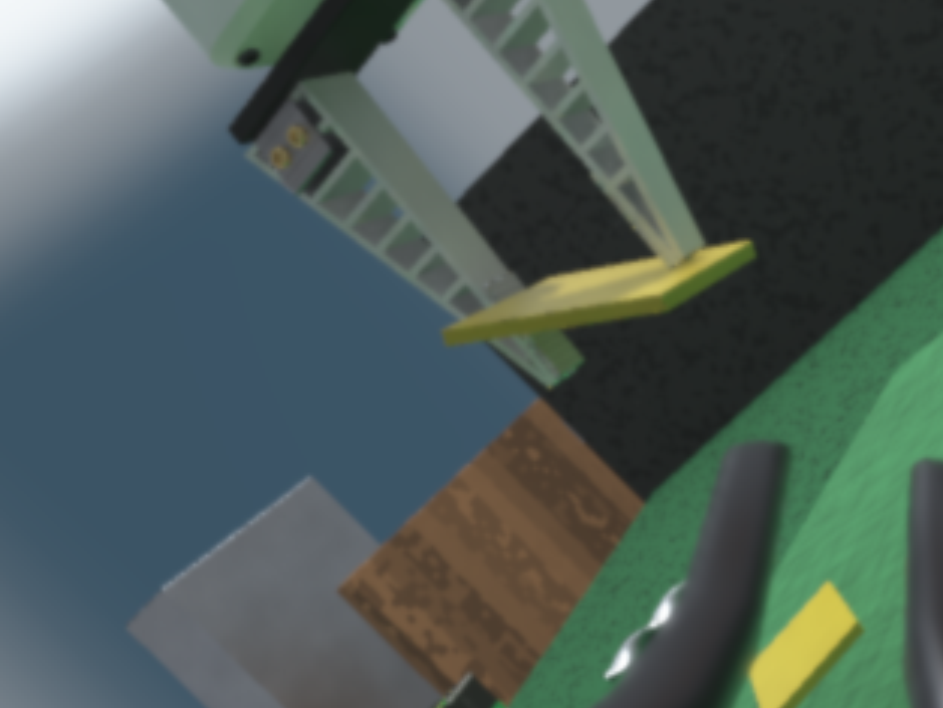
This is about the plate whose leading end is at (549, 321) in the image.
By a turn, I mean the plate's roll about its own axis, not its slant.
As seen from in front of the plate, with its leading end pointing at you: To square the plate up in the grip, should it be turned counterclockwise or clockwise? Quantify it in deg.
Counterclockwise, 29°

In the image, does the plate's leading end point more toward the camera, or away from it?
Toward

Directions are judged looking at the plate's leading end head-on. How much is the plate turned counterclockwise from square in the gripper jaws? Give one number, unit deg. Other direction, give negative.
-29
